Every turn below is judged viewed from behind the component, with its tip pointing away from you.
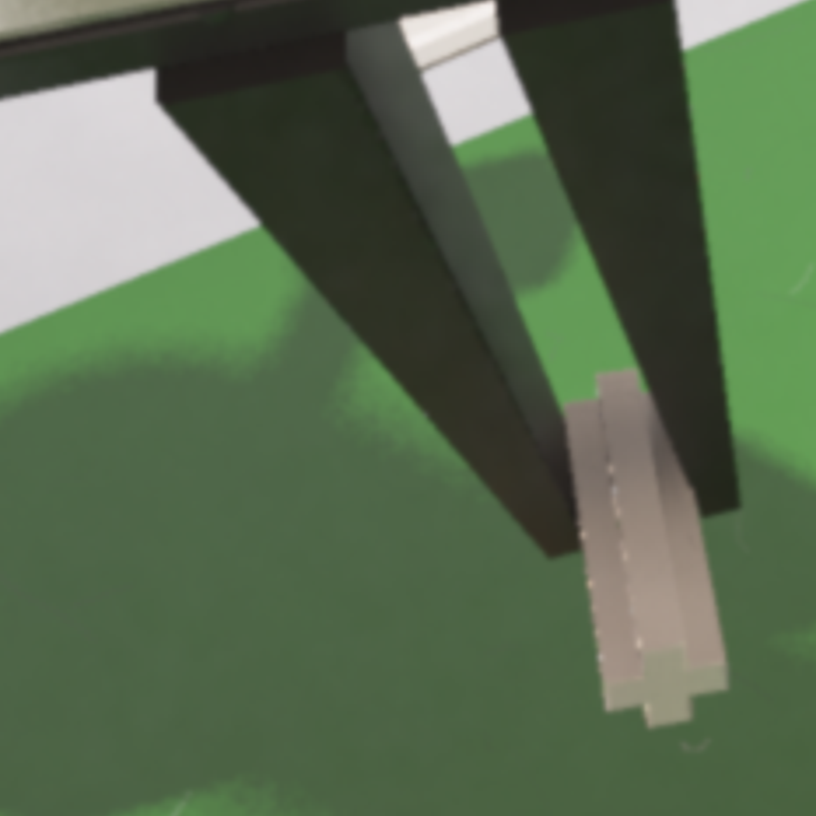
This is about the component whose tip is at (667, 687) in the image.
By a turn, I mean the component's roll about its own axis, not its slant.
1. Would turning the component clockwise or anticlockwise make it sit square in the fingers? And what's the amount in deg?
clockwise, 11°

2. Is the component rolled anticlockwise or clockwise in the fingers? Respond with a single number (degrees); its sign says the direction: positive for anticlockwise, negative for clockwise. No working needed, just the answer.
+11
